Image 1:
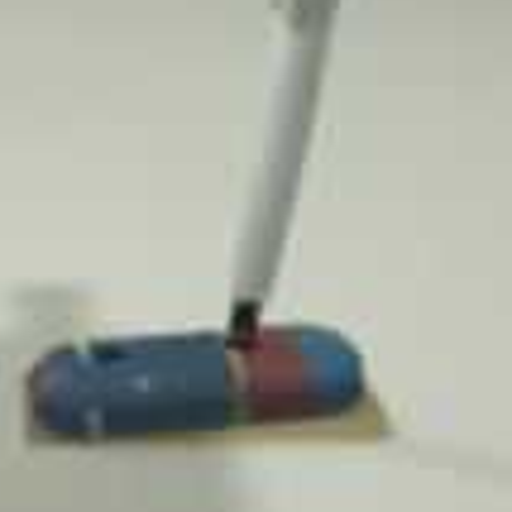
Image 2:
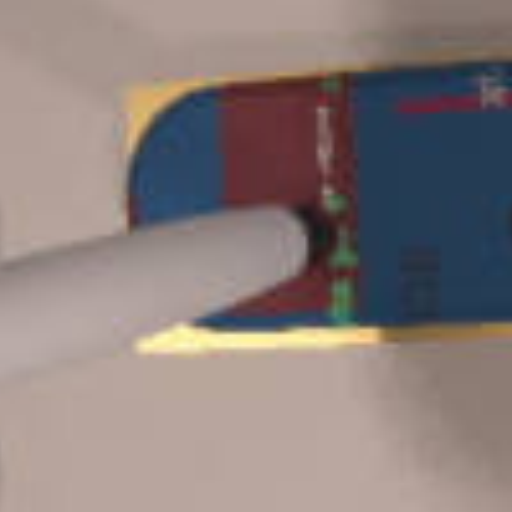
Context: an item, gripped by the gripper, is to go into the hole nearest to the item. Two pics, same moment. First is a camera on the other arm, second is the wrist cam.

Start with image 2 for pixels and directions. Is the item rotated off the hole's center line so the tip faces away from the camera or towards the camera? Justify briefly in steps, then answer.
Tip at [304, 234]
30 mm back along its center line: [137, 284]
If it were straight, that would be at [213, 217]
The difference has a component of 68.2 px away from the camera
At about 10.91 px/mm, that's 68.2 / 10.91 = 6.3 mm
Its tail end leans asin(6.3 / 30) = 12° that way, so its tip points towards the camera
So: towards
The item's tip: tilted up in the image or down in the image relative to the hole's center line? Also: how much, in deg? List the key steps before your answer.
Tip at [304, 234]
30 mm back along its center line: [137, 284]
If it were straight, that would be at [213, 217]
The difference has a component of 81.1 px down in the image
At about 11.58 px/mm, that's 81.1 / 11.58 = 7.0 mm
Its tail end leans asin(7.0 / 30) = 13° that way, so its tip points up in the image
So: up, 13 degrees
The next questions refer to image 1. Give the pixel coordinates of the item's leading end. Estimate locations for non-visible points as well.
[241, 330]
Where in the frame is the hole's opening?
[242, 344]
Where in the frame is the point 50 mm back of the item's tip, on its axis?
[300, 54]
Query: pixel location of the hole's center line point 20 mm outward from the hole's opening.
[239, 240]
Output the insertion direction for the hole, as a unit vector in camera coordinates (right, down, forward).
[0.00, 0.90, 0.45]
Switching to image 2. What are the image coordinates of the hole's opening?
[311, 235]
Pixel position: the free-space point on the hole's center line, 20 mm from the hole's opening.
[256, 225]
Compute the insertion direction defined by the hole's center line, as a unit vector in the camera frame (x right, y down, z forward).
[0.46, -0.02, 0.89]
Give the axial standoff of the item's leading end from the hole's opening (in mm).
2.7 mm
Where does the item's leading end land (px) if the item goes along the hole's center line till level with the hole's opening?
[311, 235]
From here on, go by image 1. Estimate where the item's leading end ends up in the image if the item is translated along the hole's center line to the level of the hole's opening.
[242, 344]
